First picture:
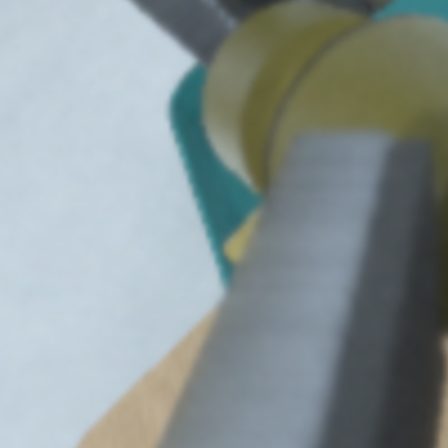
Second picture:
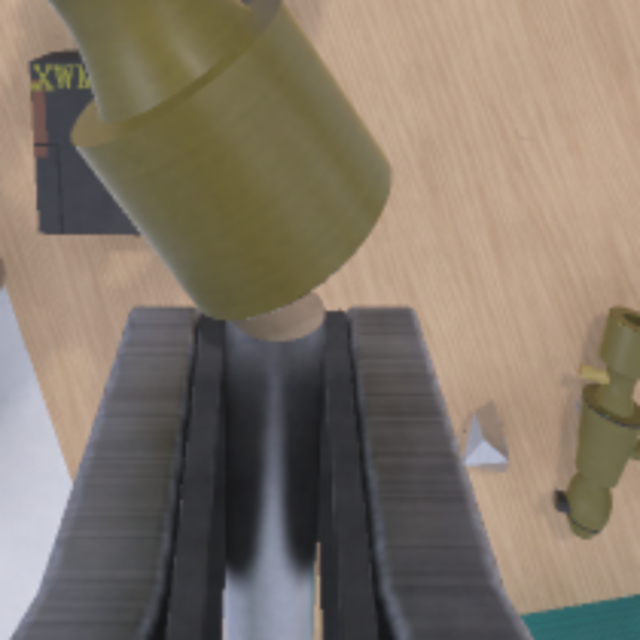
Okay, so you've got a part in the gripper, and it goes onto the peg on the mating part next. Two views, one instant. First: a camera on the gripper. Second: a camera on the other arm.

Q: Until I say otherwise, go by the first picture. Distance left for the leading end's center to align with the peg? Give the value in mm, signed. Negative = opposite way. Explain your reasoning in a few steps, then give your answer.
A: Leading end at (292, 89), peg at (312, 45)
Gap along the axis ≈ 7.6 mm
Pushed straight on, it lands at (300, 45)
Its miss has a component of 11.5 px left
Scale that way ≈ 9.29 px/mm
Offset = 11.5 / 9.29 = 1.2 mm
=> -1.2

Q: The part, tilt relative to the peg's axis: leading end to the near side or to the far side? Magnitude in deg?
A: 29° to the far side
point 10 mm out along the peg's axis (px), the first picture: (302, 103)
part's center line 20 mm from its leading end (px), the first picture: (353, 125)
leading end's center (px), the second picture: (291, 225)
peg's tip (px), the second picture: (276, 308)
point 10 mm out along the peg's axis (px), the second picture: (279, 190)
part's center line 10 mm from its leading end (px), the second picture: (219, 122)
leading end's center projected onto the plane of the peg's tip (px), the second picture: (288, 315)

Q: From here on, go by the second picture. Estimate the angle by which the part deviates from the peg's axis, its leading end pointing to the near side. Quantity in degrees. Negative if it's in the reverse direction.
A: -4

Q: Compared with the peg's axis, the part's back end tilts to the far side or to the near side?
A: near side
